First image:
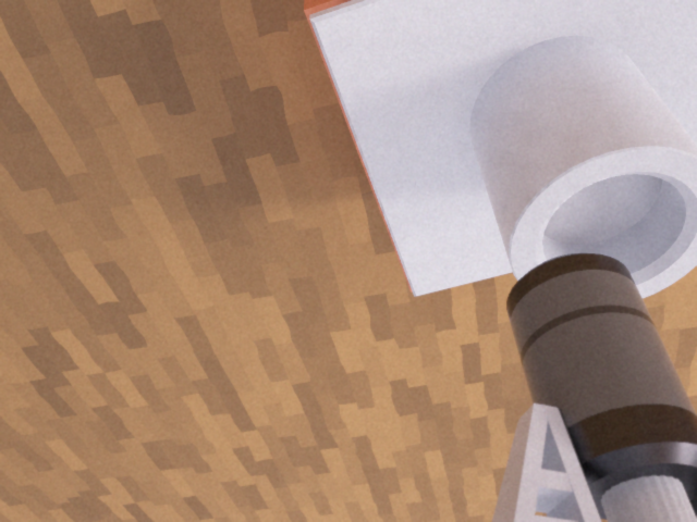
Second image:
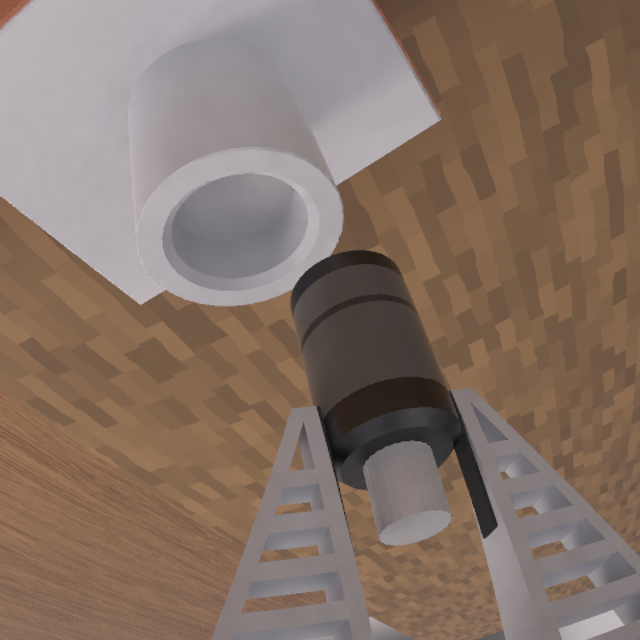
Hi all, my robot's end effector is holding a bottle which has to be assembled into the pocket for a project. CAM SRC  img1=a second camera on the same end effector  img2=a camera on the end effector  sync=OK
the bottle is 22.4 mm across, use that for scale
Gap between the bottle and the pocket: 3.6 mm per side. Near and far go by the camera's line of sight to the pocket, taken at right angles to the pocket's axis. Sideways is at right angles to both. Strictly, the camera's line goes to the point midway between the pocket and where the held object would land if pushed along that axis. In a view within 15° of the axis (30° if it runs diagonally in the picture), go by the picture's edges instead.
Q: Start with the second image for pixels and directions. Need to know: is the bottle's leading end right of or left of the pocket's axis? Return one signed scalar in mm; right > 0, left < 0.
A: 16.9
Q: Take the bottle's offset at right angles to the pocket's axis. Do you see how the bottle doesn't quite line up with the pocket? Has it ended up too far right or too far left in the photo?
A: It's ended up too far right.
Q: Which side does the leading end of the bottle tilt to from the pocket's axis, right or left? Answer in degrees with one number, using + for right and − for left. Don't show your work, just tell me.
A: 1
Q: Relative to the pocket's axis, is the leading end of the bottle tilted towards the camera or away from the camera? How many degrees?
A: 3° away
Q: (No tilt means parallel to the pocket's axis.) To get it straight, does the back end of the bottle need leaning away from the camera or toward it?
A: Away from the camera
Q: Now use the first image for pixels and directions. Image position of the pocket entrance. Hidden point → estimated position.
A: [616, 237]
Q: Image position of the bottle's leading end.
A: [565, 288]
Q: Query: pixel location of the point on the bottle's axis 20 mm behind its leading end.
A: [599, 380]
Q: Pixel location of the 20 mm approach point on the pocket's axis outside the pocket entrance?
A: [651, 307]
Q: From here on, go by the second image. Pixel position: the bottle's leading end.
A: [344, 287]
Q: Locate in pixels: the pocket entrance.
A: [241, 235]
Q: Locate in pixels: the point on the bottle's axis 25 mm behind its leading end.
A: [377, 390]
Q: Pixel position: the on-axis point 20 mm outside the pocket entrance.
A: [258, 306]
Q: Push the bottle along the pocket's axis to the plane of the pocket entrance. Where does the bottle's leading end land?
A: [322, 225]
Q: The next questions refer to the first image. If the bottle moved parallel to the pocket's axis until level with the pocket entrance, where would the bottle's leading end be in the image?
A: [540, 224]
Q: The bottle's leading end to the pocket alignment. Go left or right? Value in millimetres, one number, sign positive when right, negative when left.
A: 12.5
